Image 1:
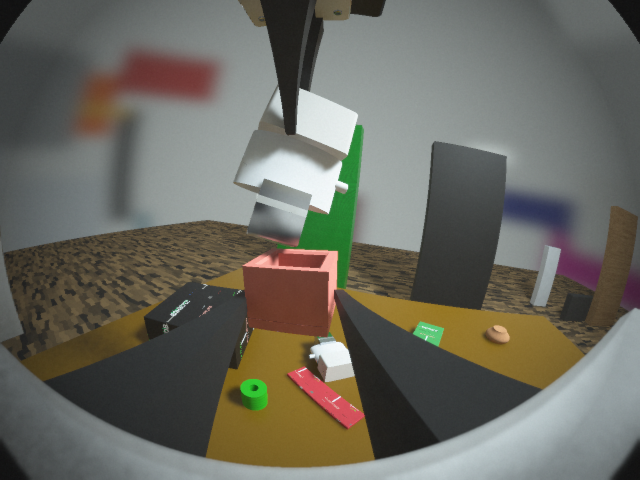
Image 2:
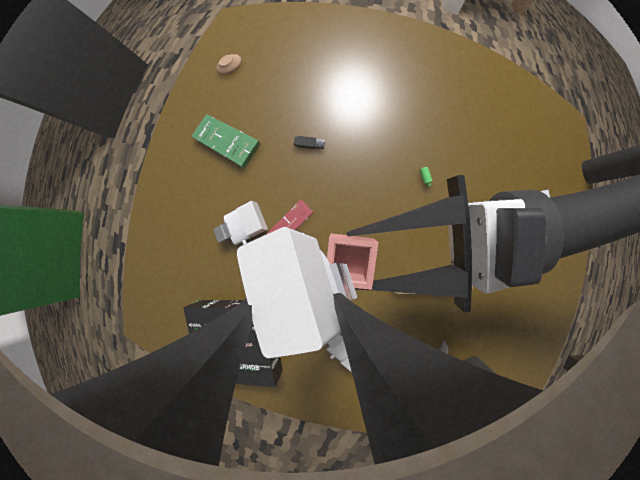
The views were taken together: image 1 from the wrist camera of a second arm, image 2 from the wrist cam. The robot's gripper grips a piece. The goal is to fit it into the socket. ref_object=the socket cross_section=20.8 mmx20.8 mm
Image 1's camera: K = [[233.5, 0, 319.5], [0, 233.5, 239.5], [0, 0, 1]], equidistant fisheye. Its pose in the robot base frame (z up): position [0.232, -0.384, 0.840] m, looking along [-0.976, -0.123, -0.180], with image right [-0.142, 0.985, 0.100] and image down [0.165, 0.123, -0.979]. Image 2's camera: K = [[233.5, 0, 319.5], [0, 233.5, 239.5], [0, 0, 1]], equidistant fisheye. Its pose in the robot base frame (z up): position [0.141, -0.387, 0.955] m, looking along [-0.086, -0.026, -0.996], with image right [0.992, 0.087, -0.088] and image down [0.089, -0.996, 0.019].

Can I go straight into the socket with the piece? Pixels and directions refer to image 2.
No. Tilt the piece's tail end 16 deg right and 14 deg down in the image, pivoting on its tip. Twist it 27 deg clockwise, as seen from its tail end. Shift the piece 8.4 mm right and 12.3 mm up in the image. Then slide it straight in.

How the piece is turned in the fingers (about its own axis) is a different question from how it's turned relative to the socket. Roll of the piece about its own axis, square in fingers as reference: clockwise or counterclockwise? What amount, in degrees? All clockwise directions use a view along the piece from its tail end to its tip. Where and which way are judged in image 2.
15 deg counterclockwise
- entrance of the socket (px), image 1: [295, 257]
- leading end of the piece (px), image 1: [269, 240]
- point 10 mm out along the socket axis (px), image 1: [294, 231]
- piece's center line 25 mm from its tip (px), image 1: [286, 184]
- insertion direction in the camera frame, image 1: [-0.01, 0.98, 0.17]
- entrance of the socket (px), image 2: [351, 263]
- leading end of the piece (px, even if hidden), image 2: [336, 285]
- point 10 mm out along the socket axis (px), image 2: [351, 267]
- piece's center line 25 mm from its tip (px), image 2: [321, 288]
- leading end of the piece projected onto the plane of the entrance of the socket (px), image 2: [336, 283]
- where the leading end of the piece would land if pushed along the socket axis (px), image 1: [269, 252]

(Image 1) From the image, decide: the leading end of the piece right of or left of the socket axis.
left

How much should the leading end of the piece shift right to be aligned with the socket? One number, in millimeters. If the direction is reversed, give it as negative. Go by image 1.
+10.0
